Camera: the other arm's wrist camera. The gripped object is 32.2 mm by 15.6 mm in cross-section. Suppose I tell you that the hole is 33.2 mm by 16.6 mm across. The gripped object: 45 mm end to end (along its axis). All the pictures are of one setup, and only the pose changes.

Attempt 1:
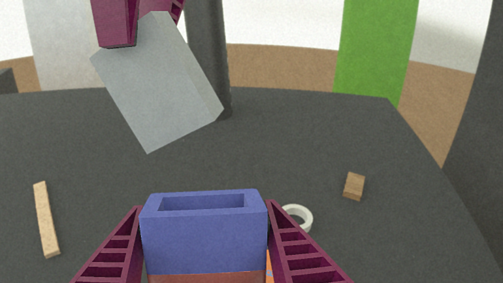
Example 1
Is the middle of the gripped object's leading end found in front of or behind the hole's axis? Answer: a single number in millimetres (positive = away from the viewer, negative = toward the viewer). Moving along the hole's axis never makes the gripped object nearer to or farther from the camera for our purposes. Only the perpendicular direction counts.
10.7

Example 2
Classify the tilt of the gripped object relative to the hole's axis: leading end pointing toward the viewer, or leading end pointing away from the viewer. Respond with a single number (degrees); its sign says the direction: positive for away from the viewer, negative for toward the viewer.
4
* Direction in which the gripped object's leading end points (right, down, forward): [0.49, 0.82, 0.30]

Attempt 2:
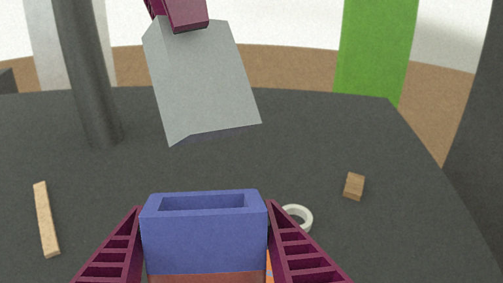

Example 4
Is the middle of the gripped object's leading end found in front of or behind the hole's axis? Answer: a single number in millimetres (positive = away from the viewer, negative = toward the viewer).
-0.6

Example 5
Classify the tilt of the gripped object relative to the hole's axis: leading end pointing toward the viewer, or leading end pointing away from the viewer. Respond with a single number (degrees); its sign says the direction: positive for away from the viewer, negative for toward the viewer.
-16
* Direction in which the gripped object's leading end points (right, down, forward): [0.28, 0.96, -0.04]

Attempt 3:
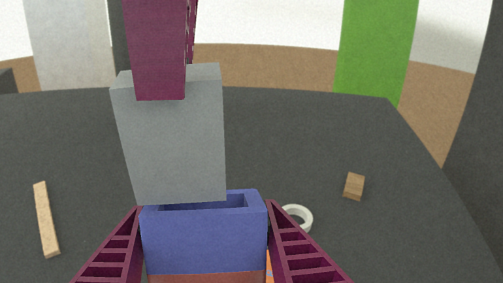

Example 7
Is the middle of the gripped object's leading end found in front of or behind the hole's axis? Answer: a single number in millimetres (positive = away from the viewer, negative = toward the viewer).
-0.6

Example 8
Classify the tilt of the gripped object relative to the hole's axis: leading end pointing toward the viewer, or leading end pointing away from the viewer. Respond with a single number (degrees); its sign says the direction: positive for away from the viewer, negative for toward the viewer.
24
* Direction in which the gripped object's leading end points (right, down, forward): [0.05, 0.79, 0.61]
